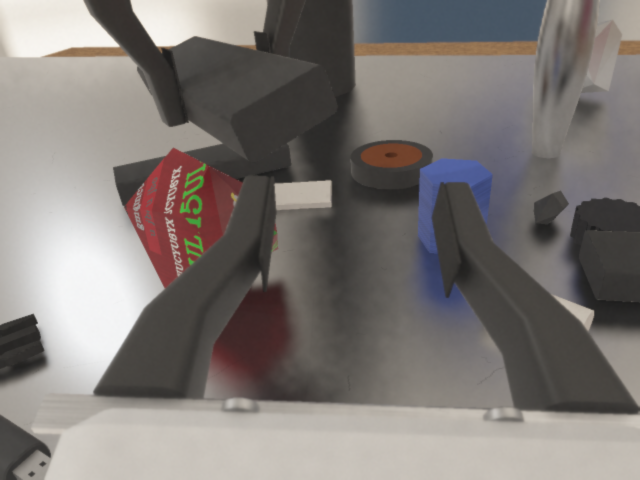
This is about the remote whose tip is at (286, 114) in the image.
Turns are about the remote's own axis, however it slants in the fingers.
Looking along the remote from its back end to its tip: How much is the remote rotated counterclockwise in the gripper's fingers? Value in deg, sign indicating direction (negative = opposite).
-16
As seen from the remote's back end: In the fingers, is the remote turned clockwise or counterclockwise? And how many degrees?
Clockwise, 16°
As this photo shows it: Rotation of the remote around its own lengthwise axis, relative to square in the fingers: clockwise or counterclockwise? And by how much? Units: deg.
Counterclockwise, 16°
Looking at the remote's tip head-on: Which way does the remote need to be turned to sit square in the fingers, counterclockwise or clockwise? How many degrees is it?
Clockwise, 16°
